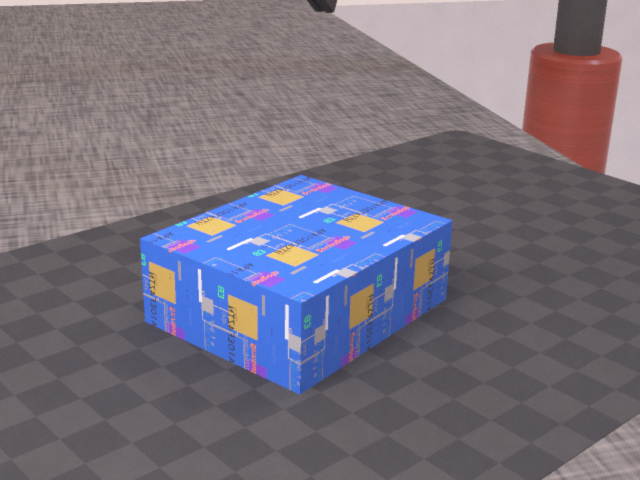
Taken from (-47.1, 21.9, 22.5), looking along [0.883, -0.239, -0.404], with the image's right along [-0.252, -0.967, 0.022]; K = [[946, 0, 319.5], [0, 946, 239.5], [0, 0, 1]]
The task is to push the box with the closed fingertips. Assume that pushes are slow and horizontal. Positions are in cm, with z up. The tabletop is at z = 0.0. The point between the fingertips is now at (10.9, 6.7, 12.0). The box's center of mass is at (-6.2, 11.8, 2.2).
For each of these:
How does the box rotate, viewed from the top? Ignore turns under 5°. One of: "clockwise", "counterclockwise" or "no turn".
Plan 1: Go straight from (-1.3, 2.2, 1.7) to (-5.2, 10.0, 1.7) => no turn
